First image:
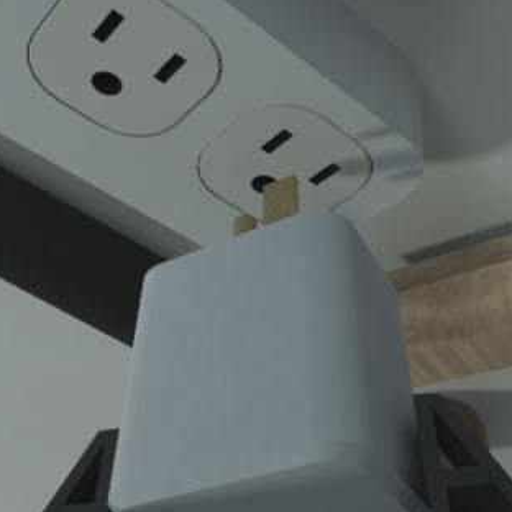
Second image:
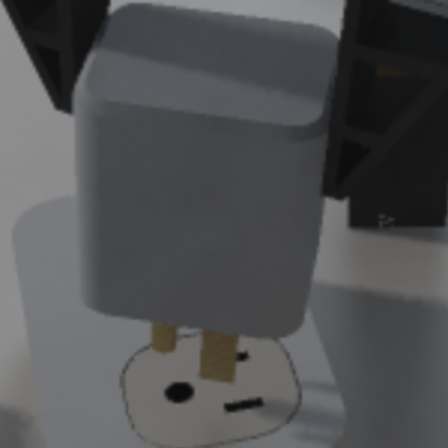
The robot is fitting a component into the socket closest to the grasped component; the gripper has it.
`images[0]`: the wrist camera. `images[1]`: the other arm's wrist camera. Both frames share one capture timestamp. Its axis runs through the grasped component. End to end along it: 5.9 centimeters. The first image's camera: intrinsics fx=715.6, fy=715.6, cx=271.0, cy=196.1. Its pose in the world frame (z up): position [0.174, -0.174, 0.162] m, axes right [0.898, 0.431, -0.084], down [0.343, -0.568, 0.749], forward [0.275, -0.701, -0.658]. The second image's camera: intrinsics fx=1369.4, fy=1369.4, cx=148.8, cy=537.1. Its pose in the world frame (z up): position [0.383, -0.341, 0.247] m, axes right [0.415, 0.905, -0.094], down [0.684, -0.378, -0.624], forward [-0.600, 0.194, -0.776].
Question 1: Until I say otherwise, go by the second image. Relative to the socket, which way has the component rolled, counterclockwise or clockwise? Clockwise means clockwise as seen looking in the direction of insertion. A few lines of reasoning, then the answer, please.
Across its tip, its midline runs from (151, 344) to (239, 358)
Matched to the socket, that would run from (151, 355) to (239, 347)
So it's rolled about 21° clockwise
So: Clockwise
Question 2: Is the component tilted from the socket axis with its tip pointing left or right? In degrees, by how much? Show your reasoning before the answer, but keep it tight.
Tip at (195, 351)
50 mm back along its center line: (210, 113)
If it were straight, that would be at (173, 115)
The difference has a component of 37.0 px right
At about 6.47 px/mm, that's 37.0 / 6.47 = 5.7 mm
Its tail end leans asin(5.7 / 50) = 7° that way, so its tip points left
So: Left, 7 degrees
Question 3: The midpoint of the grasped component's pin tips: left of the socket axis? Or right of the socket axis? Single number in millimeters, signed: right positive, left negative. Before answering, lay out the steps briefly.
Tip at (195, 351), socket at (210, 386)
Gap along the axis ≈ 9.5 mm
Pushed straight in, it lands at (198, 388)
Its miss has a component of 11.5 px left
Scale that way ≈ 5.31 px/mm
Offset = 11.5 / 5.31 = 2.2 mm
So: -2.2
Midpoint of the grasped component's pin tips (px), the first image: (272, 211)
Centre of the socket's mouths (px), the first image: (283, 170)
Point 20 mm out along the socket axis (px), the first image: (275, 250)
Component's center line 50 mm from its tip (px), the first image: (272, 460)
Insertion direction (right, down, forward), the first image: [0.08, -0.75, 0.66]
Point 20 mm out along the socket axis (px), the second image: (203, 306)
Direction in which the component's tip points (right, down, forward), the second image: [-0.02, 0.63, 0.78]
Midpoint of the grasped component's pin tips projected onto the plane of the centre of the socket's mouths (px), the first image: (276, 175)
